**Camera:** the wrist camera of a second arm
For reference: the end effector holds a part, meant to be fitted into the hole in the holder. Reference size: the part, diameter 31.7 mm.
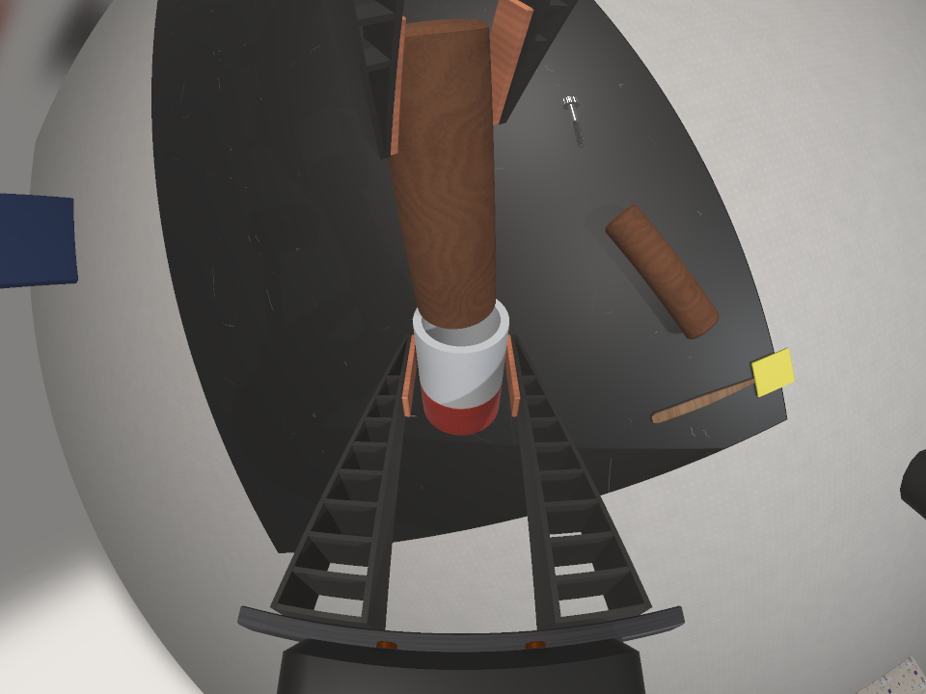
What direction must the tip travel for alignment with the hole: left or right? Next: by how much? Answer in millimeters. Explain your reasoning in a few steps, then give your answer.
Tip at (456, 302), hole at (461, 318)
Gap along the axis ≈ 7.1 mm
Pushed straight in, it lands at (456, 316)
Its miss has a component of 4.2 px left
Scale that way ≈ 2.41 px/mm
Offset = 4.2 / 2.41 = 1.7 mm
Answer: 1.7 mm right
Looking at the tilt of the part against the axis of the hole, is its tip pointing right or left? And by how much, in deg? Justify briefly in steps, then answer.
Tip at (456, 302)
50 mm back along its center line: (444, 193)
If it were straight, that would be at (455, 187)
The difference has a component of 10.6 px left
At about 3.1 px/mm, that's 10.6 / 3.1 = 3.4 mm
Its rear end leans asin(3.4 / 50) = 4° that way, so its tip points right
Answer: 4 degrees right
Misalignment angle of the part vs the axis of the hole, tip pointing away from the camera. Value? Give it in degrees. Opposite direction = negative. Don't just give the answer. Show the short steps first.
Tip at (456, 302)
50 mm back along its center line: (444, 193)
If it were straight, that would be at (455, 187)
The difference has a component of 5.3 px towards the camera
At about 1.17 px/mm, that's 5.3 / 1.17 = 4.5 mm
Its rear end leans asin(4.5 / 50) = 5° that way, so its tip points away from the camera
Answer: 5
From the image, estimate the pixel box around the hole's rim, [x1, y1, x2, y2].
[421, 293, 500, 346]
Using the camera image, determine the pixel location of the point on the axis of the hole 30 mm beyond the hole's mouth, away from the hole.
(461, 256)
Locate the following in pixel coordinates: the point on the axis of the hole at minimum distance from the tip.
(461, 304)
